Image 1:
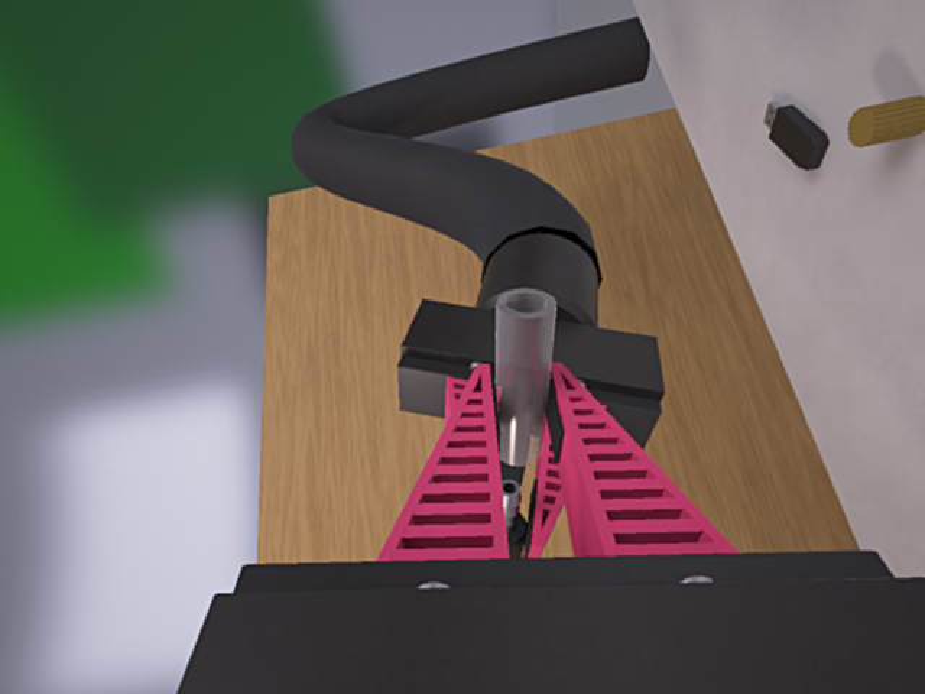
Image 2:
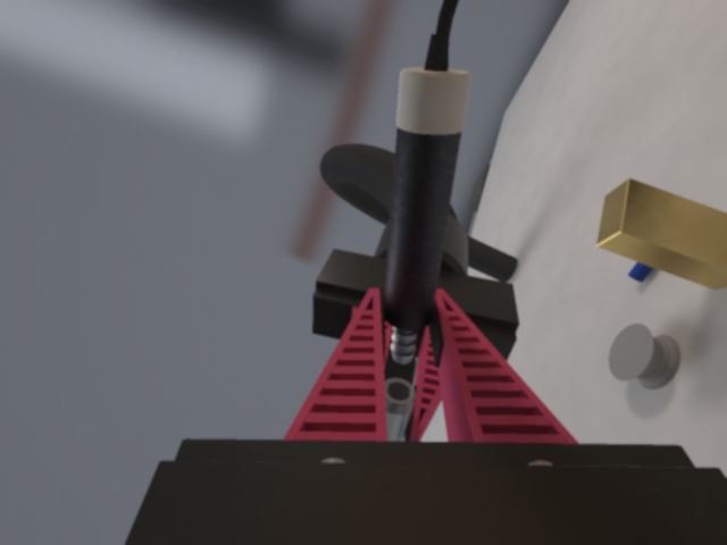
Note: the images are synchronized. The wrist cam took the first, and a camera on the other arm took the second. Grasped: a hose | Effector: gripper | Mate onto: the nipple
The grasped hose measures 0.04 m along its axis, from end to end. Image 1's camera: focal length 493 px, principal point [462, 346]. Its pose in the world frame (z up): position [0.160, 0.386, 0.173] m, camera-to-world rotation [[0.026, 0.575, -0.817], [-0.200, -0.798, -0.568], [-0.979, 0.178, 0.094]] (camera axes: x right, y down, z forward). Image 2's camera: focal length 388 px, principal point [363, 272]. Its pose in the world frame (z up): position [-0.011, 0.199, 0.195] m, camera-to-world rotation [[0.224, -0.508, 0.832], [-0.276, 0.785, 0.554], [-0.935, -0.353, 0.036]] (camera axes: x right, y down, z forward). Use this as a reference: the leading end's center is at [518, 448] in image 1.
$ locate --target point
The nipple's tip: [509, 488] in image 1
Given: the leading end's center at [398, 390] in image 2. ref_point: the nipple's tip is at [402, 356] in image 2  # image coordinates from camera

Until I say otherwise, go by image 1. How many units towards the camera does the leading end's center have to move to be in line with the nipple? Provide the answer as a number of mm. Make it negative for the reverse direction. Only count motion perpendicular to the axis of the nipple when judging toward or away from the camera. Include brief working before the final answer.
Leading end at [518, 448], nipple at [509, 488]
Gap along the axis ≈ 17.8 mm
Pushed straight on, it lands at [510, 496]
Its miss has a component of 8.0 px closer to the camera
Scale that way ≈ 3.07 px/mm
Offset = 8.0 / 3.07 = 2.6 mm
So: -2.6

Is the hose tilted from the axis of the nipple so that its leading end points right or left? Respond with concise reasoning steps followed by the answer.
Leading end at [518, 448]
30 mm back along its center line: [524, 344]
If it were straight, that would be at [535, 345]
The difference has a component of 11.5 px left
At about 4.95 px/mm, that's 11.5 / 4.95 = 2.3 mm
Its rear end leans asin(2.3 / 30) = 4° that way, so its leading end points right
So: Right
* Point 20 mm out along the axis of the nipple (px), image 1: [518, 433]
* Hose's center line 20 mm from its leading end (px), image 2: [389, 429]
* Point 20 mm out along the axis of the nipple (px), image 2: [397, 401]
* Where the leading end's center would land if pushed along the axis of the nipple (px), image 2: [403, 350]
